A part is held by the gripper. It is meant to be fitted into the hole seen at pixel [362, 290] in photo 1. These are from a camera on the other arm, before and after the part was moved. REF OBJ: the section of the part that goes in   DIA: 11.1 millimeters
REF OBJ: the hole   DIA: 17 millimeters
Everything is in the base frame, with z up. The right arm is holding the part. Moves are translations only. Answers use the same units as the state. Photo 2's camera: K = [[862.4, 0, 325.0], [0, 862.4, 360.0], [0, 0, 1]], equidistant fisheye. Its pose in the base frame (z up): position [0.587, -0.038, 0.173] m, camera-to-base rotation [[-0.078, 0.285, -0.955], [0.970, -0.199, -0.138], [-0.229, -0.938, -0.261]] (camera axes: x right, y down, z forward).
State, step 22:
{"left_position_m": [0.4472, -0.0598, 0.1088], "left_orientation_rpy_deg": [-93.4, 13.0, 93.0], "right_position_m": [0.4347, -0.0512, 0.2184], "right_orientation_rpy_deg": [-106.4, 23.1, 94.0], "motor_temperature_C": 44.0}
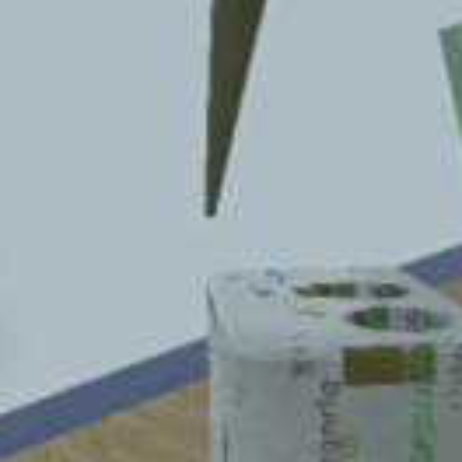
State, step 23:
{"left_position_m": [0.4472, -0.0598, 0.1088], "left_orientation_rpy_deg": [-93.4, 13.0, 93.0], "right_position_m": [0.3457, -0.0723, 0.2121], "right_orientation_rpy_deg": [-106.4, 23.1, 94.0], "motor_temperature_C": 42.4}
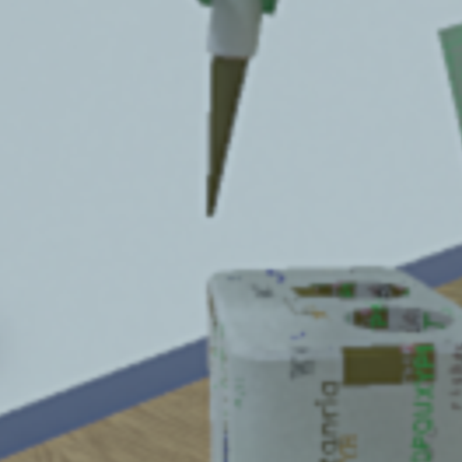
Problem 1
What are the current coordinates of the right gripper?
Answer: [0.3457, -0.0723, 0.2121]
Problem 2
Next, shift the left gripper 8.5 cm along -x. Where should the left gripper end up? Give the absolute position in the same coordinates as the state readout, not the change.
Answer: [0.3622, -0.0598, 0.1088]
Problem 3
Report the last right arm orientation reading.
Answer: [-106.4, 23.1, 94.0]
